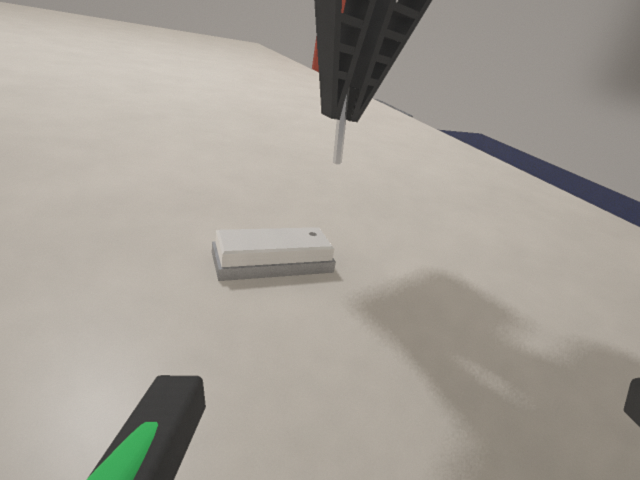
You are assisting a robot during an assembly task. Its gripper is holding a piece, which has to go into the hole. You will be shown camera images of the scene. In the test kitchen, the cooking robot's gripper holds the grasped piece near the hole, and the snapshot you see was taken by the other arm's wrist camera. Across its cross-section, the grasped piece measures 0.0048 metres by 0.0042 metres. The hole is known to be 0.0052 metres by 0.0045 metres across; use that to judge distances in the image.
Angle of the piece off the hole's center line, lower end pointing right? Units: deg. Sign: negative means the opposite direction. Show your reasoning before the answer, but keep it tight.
Lower end at (337, 163)
20 mm back along its center line: (340, 124)
If it were straight, that would be at (344, 125)
The difference has a component of 3.4 px left
At about 2.0 px/mm, that's 3.4 / 2.0 = 1.7 mm
Its back end leans asin(1.7 / 20) = 5° that way, so its lower end points right
Answer: 5

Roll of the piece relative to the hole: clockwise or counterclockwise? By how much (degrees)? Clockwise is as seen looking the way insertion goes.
Hard to tell from this view: somewhere between 19° clockwise and 32° counterclockwise. I'd look again from closer, or from another side.

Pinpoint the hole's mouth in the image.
(312, 234)

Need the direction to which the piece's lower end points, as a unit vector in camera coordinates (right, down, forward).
[-0.08, 0.86, 0.50]

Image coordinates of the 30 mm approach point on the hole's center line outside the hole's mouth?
(321, 185)

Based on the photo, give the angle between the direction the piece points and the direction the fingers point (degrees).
11°

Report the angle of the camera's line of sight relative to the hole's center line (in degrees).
62°

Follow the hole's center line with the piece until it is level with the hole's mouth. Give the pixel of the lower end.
(323, 235)
